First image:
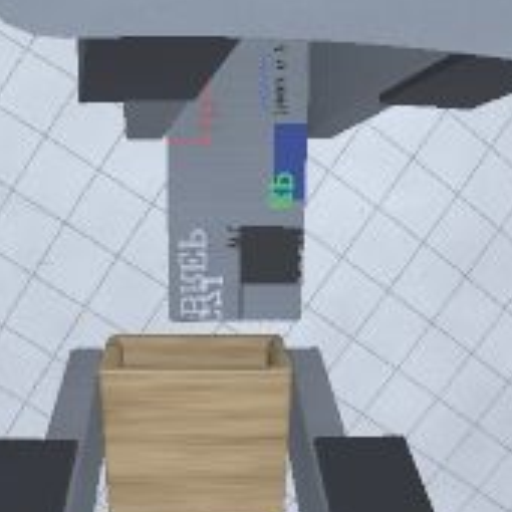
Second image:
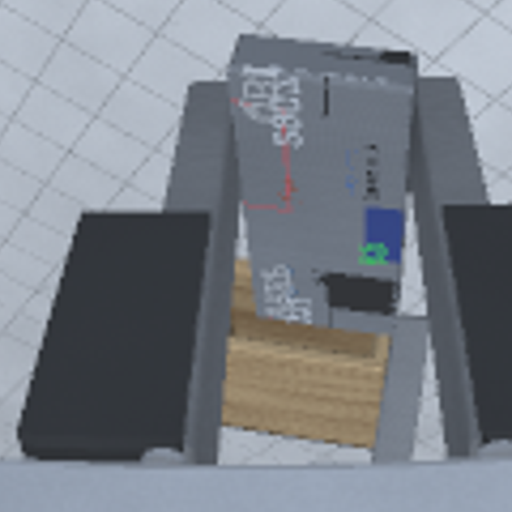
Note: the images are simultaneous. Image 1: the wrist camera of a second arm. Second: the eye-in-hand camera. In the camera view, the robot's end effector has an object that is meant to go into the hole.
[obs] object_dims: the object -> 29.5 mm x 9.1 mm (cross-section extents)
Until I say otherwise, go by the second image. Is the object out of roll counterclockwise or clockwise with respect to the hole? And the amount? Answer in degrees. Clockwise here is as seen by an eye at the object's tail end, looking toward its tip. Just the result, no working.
0°

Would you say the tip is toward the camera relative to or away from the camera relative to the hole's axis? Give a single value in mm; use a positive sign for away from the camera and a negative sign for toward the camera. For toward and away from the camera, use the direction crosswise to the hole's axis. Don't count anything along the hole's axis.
-7.6

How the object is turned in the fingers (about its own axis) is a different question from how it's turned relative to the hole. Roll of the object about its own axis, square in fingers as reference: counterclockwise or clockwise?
clockwise
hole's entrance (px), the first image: (195, 351)
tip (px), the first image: (234, 316)
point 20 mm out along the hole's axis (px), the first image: (194, 271)
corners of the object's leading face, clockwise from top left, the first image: (174, 311), (291, 310), (296, 321), (173, 321)
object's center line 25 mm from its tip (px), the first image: (235, 209)
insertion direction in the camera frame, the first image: [0.00, 0.92, 0.38]
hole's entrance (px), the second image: (294, 309)
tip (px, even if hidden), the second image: (328, 311)
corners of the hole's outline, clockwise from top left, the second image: (224, 268), (380, 290), (369, 352), (207, 327)
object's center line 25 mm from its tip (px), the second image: (327, 243)
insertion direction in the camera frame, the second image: [0.00, 0.70, 0.71]
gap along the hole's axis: 10.9 mm
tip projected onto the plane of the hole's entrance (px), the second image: (329, 336)
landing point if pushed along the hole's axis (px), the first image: (233, 359)

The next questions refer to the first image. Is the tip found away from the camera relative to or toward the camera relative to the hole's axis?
toward

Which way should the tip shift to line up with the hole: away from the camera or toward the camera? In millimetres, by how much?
away, 5.4 mm
